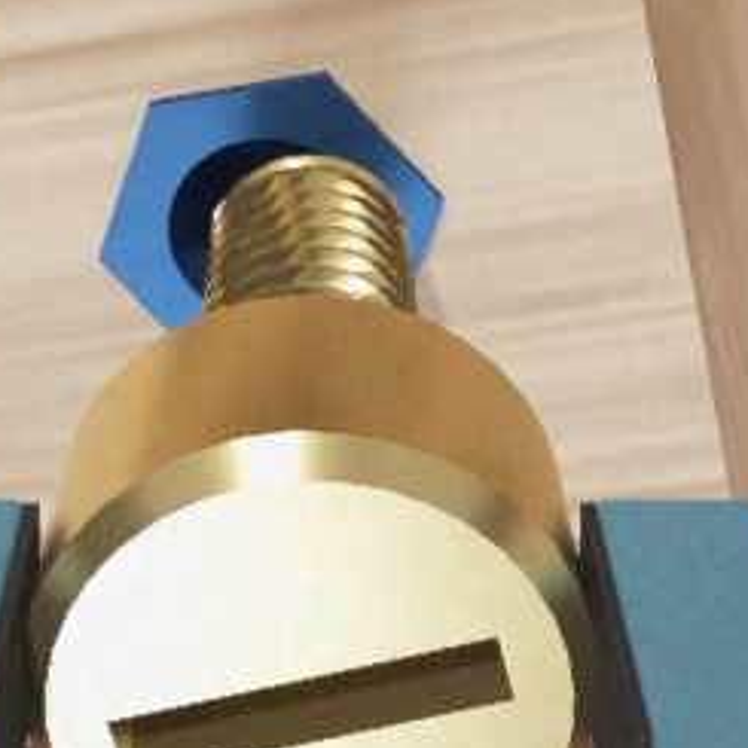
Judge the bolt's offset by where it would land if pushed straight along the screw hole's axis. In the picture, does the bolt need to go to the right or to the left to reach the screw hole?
It needs to go to the left.
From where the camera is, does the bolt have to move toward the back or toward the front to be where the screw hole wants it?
back
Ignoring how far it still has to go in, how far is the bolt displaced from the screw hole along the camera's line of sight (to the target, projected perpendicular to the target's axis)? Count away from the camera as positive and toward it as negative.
-4.0 mm
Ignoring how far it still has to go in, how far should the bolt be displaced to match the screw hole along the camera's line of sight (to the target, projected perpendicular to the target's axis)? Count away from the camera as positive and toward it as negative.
+4.0 mm
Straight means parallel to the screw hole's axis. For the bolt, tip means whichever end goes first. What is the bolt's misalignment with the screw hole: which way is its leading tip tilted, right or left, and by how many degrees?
Left, 3 degrees
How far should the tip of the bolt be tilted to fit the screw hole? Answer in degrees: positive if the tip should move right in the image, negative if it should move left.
+3°
